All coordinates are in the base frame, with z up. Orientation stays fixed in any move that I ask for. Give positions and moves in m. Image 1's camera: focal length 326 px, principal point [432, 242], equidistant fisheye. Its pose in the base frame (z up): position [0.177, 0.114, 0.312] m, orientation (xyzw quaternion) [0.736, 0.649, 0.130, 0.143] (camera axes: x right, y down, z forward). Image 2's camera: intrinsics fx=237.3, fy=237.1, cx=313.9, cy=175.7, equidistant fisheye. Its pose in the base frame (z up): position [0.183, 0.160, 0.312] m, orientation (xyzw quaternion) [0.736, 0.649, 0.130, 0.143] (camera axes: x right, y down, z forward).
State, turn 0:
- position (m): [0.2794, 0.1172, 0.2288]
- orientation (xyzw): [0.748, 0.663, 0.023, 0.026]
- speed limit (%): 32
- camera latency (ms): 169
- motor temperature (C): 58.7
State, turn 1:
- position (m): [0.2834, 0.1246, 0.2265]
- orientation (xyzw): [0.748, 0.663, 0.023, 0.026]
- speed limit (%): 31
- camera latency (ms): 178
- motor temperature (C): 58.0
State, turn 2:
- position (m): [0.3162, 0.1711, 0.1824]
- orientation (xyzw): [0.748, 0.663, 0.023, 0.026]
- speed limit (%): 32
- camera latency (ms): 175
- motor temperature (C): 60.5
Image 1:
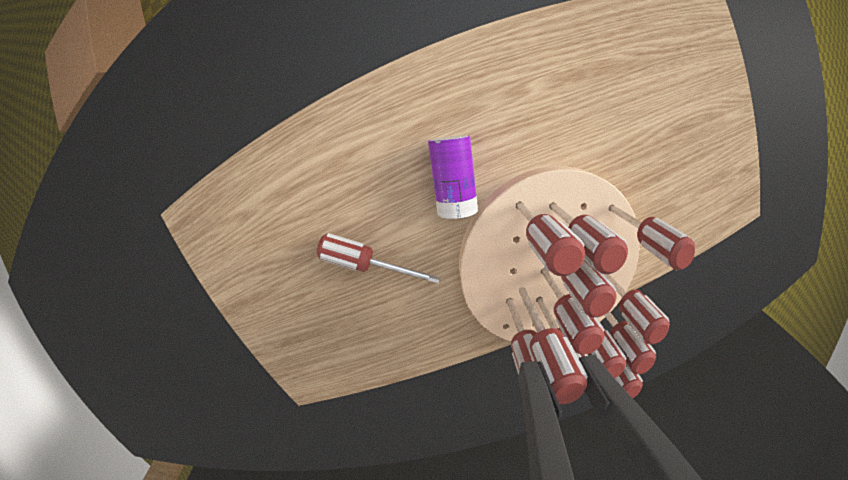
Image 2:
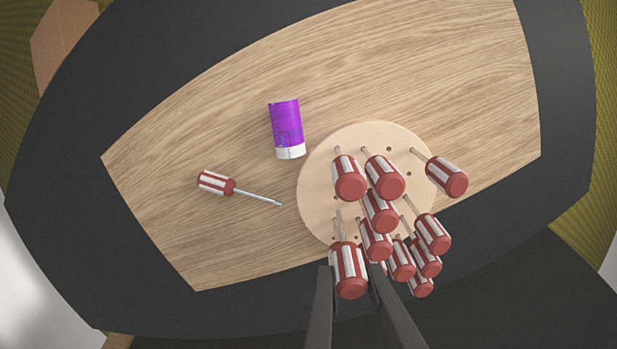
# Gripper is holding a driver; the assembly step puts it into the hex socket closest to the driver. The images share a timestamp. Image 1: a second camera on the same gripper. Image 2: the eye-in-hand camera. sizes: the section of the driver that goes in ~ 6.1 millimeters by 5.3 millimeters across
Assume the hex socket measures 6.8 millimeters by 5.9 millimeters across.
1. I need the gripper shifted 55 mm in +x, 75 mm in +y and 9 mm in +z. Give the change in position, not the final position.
[0.0550, 0.0750, 0.0090]
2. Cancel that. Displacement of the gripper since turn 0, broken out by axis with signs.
[0.0368, 0.0539, -0.0464]
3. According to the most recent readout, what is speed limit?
32%
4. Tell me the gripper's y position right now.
0.1711 m
